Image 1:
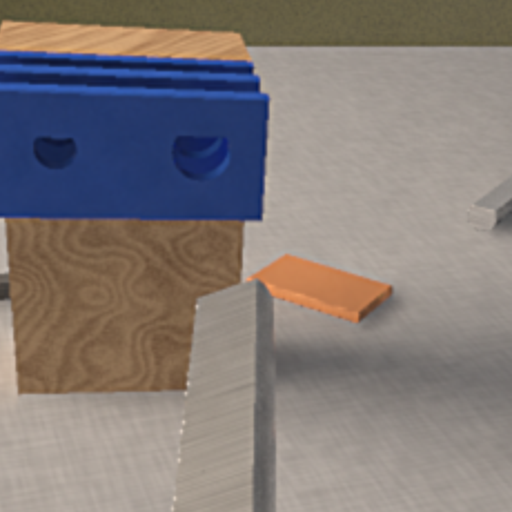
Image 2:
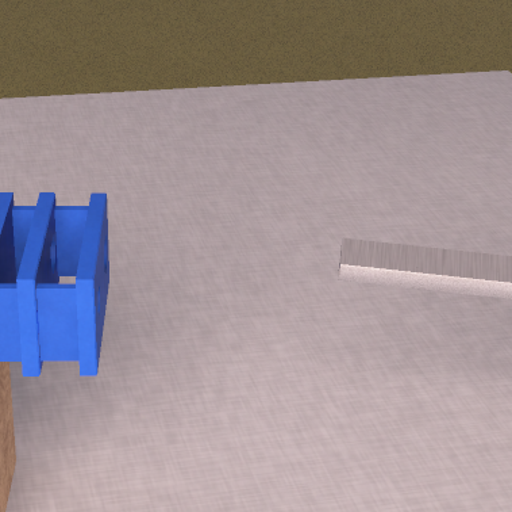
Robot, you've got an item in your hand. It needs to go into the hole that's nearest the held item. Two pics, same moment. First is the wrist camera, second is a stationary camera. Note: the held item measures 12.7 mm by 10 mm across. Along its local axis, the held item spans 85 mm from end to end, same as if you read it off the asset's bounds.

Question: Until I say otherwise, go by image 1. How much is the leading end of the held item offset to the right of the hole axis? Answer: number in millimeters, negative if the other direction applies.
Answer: -1

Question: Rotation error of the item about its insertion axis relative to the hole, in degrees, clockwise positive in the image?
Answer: -25

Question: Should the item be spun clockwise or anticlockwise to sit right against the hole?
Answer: clockwise

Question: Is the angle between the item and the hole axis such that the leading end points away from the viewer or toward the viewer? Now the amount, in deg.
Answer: Toward, 1 degree

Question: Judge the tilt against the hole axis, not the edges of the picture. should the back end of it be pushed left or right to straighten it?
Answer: right
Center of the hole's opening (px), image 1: (201, 153)
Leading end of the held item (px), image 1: (235, 305)
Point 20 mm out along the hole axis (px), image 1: (209, 185)
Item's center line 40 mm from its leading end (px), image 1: (227, 457)
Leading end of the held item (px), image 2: (339, 258)
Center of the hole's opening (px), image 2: (105, 251)
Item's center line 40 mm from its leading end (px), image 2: (473, 273)
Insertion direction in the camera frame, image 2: [-1.00, 0.00, -0.06]
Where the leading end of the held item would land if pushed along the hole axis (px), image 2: (105, 258)
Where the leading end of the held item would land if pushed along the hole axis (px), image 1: (201, 163)

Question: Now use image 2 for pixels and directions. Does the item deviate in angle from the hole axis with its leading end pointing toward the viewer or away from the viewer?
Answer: Away

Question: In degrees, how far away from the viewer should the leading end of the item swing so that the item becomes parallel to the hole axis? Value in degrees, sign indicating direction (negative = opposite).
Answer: -6
